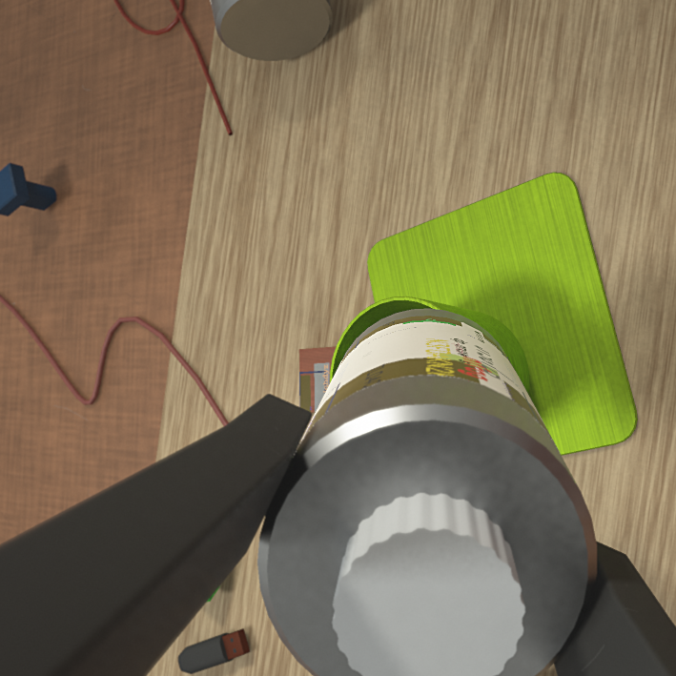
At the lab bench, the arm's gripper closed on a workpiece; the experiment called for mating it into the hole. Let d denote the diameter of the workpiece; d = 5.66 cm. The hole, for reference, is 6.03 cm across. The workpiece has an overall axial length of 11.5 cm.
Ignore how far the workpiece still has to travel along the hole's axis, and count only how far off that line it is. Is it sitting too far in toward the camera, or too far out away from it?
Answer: Too far in toward the camera

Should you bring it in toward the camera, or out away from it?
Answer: Out away from it

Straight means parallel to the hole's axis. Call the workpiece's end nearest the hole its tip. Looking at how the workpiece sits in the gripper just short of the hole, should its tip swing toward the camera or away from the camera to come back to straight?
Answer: Its tip should swing 29° toward the camera.

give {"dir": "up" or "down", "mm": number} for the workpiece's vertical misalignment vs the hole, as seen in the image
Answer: {"dir": "down", "mm": 5.9}

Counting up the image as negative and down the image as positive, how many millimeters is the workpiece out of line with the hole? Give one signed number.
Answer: +5.9 mm

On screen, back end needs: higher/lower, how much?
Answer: Higher, 15°

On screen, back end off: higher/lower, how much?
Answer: Lower, 15°

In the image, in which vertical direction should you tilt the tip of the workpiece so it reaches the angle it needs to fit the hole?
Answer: Down
